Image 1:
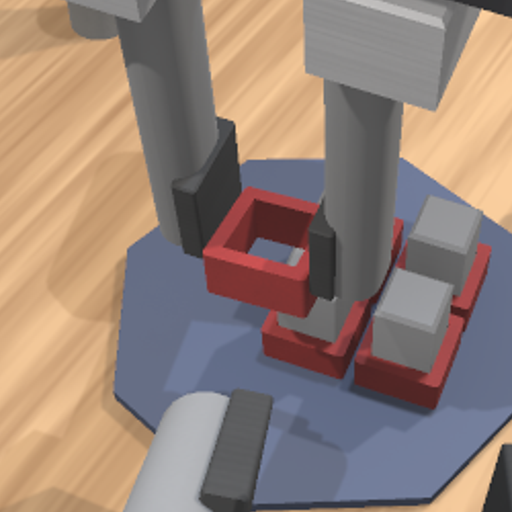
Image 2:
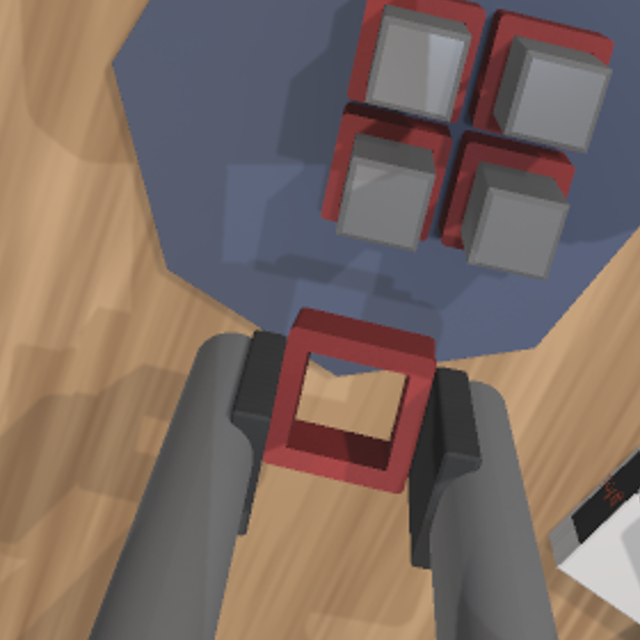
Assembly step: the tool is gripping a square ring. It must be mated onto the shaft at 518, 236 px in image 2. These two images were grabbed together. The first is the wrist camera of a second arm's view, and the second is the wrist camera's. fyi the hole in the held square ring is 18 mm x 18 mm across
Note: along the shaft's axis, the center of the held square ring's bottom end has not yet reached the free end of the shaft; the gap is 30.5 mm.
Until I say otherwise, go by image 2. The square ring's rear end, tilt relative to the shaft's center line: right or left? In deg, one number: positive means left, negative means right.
0.8
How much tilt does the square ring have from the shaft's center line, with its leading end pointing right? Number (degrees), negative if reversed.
0.8
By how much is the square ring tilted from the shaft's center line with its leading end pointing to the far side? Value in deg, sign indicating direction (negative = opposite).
8.3
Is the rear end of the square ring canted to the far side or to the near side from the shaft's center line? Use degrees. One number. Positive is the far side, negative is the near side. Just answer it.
-8.3
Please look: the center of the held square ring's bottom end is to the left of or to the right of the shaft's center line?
left
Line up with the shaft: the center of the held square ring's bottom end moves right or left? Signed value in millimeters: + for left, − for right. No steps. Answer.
-36
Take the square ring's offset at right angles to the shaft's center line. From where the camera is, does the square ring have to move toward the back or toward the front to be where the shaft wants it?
front
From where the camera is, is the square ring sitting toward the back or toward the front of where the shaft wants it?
back
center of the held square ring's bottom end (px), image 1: (276, 270)
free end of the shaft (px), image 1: (414, 297)
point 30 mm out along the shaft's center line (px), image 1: (421, 228)
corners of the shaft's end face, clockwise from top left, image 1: (397, 268), (448, 284), (432, 326), (379, 310)
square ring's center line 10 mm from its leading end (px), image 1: (274, 240)
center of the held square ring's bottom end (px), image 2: (353, 385)
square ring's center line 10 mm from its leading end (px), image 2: (348, 406)
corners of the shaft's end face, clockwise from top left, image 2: (493, 195), (563, 211), (543, 276), (474, 261)
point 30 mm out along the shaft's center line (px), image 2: (540, 292)
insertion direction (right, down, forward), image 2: [0.01, -0.35, 0.94]
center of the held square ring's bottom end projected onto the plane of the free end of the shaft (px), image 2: (359, 317)
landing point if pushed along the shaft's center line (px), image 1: (281, 339)
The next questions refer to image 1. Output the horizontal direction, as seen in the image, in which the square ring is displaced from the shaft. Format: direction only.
left
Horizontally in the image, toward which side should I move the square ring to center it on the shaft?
The right.
